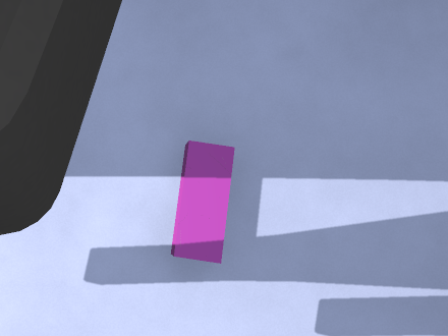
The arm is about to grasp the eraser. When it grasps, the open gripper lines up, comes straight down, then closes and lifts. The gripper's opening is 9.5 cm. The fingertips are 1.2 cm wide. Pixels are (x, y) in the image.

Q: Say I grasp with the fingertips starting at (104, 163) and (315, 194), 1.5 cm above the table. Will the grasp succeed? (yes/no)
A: no
